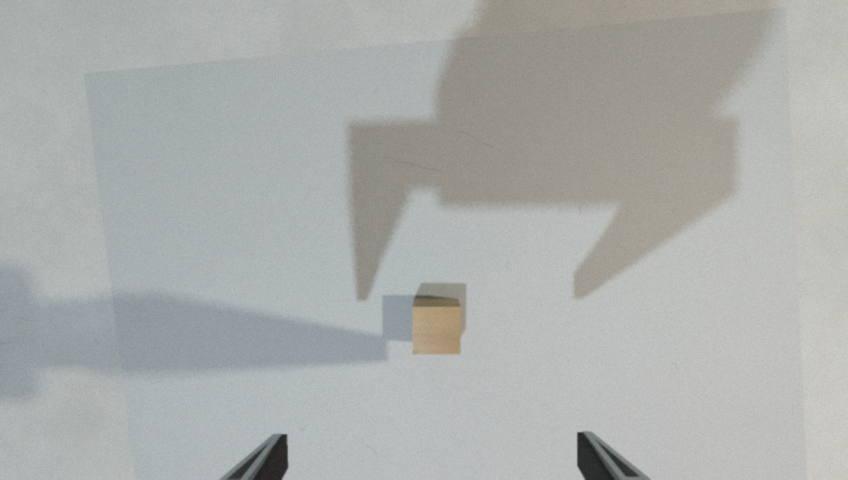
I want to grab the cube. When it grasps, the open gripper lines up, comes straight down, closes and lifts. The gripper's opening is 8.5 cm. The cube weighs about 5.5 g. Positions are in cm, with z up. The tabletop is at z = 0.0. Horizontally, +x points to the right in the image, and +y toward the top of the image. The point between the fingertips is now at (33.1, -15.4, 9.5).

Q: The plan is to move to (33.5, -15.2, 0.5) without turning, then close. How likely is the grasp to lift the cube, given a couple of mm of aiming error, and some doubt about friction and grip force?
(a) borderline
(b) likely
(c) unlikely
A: a

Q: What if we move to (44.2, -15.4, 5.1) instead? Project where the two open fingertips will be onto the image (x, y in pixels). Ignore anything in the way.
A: (612, 397) and (839, 395)

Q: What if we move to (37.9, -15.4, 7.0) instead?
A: (449, 416) and (698, 414)
